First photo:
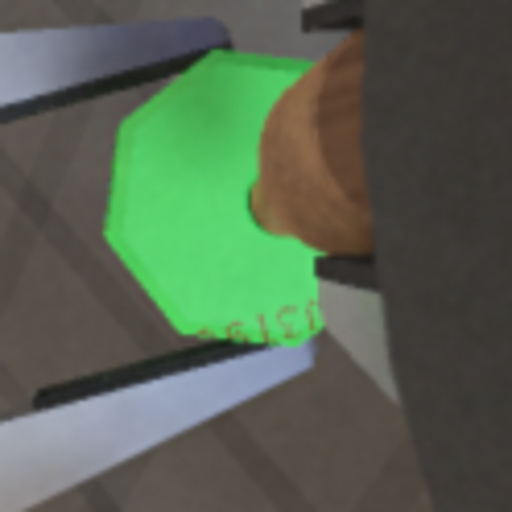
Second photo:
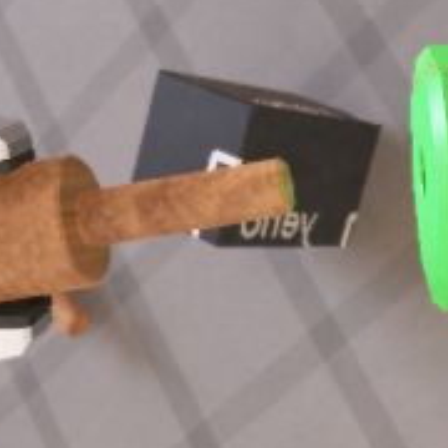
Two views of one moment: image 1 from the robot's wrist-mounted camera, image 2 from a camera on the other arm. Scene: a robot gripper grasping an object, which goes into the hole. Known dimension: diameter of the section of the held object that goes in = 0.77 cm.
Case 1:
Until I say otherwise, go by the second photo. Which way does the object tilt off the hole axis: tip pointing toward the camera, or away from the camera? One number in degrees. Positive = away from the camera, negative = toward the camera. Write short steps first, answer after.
If it were straight, the object would be seen about 92° from end-on
It's seen about 100° from end-on
Its back end leans 100 - 92 = 8° away from the camera, so its tip points toward the camera
Answer: -8
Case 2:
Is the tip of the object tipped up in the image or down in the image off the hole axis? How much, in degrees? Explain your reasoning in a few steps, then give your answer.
Tip at x=288, y=185
30 mm back along its center line: x=70, y=222
If it were straight, that would be at x=57, y=200
The difference has a component of 23.2 px down in the image
At about 7.52 px/mm, that's 23.2 / 7.52 = 3.1 mm
Its back end leans asin(3.1 / 30) = 6° that way, so its tip points up in the image
Answer: up, 6°
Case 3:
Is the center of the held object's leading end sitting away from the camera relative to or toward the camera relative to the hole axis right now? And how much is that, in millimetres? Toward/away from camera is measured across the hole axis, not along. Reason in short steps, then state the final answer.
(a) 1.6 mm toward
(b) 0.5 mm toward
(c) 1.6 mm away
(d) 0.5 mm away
Tip at x=288, y=185, hole at x=422, y=173
Gap along the axis ≈ 18.2 mm
Pushed straight in, it lands at x=423, y=177
Its miss has a component of 1.1 px toward the camera
Scale that way ≈ 0.7 px/mm
Offset = 1.1 / 0.7 = 1.6 mm
Answer: a
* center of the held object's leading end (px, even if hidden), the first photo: x=285, y=201
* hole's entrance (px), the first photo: x=281, y=200
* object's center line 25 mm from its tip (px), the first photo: x=346, y=166
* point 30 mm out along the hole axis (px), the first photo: x=316, y=203
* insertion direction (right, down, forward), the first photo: [-0.02, -0.01, 1.00]
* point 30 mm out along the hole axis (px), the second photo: x=200, y=187
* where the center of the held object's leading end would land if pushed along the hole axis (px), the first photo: x=267, y=199
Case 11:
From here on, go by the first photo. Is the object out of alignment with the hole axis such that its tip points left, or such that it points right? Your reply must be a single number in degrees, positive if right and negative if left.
-6
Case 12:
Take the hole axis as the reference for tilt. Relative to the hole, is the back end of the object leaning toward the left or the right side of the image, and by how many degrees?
Toward the right side, 6 degrees
